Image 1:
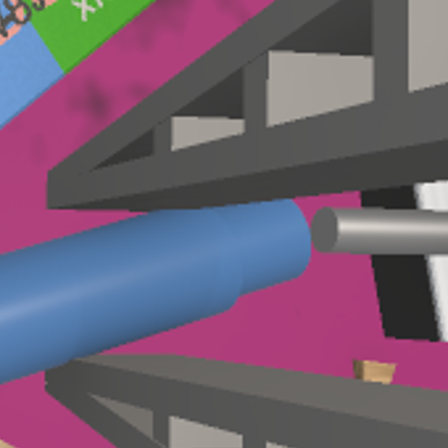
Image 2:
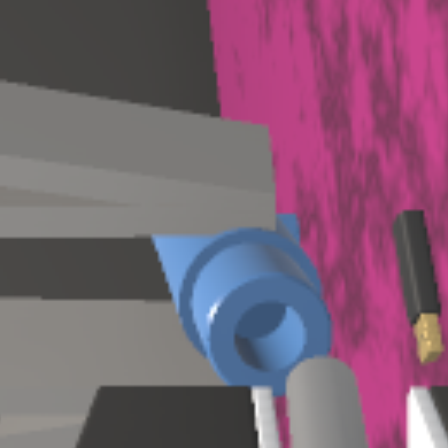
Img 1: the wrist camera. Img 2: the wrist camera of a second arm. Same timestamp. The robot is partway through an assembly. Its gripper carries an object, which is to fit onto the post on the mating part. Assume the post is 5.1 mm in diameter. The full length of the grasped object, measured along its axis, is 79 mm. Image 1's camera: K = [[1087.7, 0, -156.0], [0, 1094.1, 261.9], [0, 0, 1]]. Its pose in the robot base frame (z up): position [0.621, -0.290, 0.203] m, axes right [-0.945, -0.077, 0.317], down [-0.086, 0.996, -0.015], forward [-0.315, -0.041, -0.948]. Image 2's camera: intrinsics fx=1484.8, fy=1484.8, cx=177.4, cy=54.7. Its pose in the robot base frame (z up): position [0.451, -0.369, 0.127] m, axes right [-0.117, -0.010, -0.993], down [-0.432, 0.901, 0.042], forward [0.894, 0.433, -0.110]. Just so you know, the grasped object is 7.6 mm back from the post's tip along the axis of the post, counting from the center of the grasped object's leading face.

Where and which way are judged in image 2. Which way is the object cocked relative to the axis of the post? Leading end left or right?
Right
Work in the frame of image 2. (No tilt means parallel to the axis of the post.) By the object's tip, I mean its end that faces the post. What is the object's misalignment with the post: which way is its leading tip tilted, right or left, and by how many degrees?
Right, 8 degrees
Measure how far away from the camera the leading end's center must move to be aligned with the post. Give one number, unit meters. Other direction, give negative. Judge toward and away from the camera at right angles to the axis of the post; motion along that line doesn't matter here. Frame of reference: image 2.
0.000
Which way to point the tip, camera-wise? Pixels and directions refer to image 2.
Away from the camera.
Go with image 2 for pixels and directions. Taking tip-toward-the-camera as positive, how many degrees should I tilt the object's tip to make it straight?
-15 degrees
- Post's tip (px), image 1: (324, 230)
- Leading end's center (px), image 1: (279, 234)
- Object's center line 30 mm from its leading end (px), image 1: (31, 309)
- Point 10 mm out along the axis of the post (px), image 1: (241, 228)
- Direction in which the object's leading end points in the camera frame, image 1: [0.92, -0.25, 0.29]
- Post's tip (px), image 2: (321, 386)
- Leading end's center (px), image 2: (269, 336)
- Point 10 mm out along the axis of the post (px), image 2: (311, 311)
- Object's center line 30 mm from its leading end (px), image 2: (220, 243)
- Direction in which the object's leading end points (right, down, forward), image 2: [0.10, 0.11, -0.99]
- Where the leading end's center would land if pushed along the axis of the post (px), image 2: (274, 394)
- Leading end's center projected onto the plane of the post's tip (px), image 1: (343, 235)
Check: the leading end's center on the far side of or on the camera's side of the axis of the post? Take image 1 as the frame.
Camera's side
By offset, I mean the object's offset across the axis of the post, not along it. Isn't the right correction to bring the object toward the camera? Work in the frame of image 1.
No
